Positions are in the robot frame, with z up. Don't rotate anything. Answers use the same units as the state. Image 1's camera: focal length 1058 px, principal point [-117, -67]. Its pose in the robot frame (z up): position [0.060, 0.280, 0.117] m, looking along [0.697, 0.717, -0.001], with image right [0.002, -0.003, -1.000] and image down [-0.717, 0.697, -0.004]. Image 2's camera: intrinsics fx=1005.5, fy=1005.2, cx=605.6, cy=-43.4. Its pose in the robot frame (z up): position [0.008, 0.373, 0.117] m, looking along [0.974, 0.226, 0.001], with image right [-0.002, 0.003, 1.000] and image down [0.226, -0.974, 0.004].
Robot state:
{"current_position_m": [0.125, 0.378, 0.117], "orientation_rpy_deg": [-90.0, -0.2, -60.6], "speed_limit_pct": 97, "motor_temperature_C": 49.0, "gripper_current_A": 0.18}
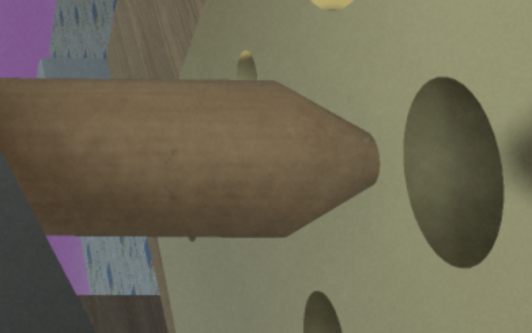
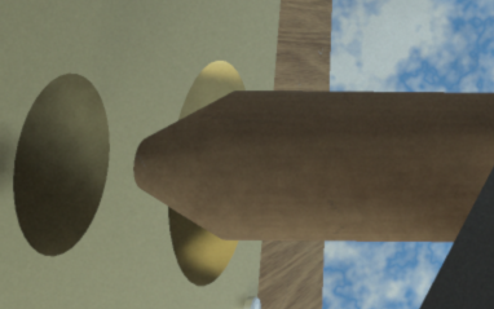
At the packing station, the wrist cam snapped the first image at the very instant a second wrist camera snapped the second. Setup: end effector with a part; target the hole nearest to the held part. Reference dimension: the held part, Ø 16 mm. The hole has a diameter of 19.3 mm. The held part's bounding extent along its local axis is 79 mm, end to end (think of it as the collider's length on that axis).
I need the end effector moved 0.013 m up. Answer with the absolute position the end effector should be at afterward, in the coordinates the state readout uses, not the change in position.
[0.125, 0.378, 0.130]
